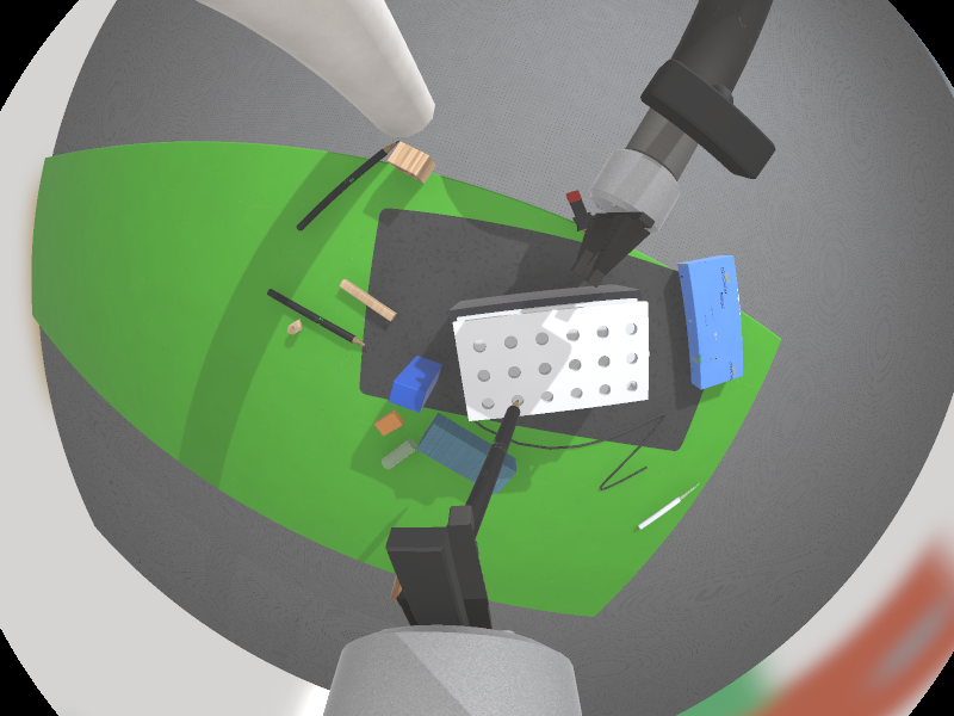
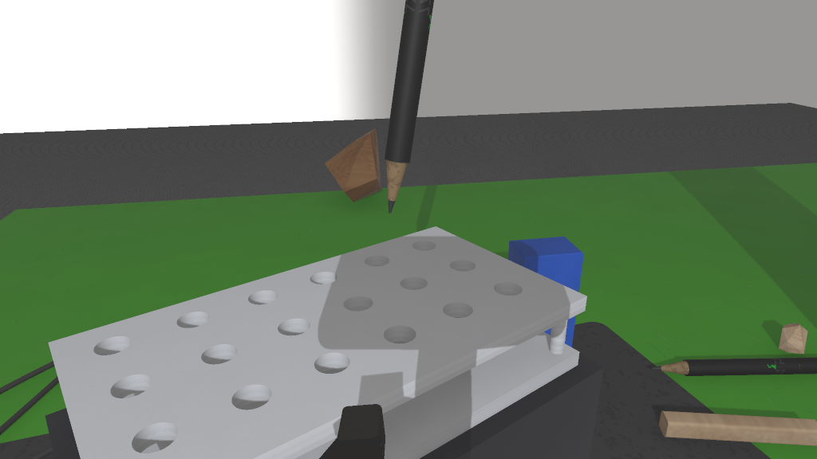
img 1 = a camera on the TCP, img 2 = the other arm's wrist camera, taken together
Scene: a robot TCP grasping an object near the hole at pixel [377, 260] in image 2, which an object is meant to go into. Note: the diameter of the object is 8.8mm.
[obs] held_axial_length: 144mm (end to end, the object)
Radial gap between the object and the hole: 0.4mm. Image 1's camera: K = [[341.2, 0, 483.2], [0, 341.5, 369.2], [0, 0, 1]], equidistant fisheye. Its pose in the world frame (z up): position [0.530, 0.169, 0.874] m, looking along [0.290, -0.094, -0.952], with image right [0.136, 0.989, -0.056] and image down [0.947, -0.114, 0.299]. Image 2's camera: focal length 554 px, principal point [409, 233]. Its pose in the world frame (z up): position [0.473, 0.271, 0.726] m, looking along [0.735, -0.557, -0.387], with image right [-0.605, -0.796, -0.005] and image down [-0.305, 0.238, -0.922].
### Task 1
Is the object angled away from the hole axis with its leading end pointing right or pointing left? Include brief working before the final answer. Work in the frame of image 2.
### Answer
Leading end at [389, 212]
50 mm back along its center line: [410, 63]
If it were straight, that would be at [386, 62]
The difference has a component of 24.7 px right
At about 3.16 px/mm, that's 24.7 / 3.16 = 7.8 mm
Its tail end leans asin(7.8 / 50) = 9° that way, so its leading end points left
=> left

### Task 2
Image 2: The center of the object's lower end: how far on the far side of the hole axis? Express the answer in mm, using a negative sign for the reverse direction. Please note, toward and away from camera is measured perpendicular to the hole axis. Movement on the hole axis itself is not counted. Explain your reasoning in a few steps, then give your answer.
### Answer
Image 2: leading end at [389, 212], hole at [377, 260]
Image 1: leading end at [517, 400], hole at [517, 400]
Let g be the gap along the axis, d the offset away from image 2's camera, and s the offset to the right in image 2
s ≈ 5.1 mm
In image 2 it looks 16.4 mm out along the axis: 0.9 g + 0.43 d - 0.01 s = 16.4
In image 1 it looks -0.2 mm out along the axis: 0.39 g + 0.77 d - 0.51 s = -0.2
Solving: g = 22.1 mm, d = -8.1 mm
=> -8.1

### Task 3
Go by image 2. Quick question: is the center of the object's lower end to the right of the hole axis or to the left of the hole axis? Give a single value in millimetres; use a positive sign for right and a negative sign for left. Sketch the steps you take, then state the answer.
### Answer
Leading end at [389, 212], hole at [377, 260]
Gap along the axis ≈ 22.1 mm
Pushed straight in, it lands at [391, 269]
Its miss has a component of 13.8 px right
Scale that way ≈ 2.72 px/mm
Offset = 13.8 / 2.72 = 5.1 mm
=> 5.1

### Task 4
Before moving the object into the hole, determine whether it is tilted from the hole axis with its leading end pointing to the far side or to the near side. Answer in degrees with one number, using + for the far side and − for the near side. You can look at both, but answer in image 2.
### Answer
-6
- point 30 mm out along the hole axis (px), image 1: [519, 417]
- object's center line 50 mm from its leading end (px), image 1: [504, 435]
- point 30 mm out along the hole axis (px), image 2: [374, 184]
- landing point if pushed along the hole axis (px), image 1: [516, 389]
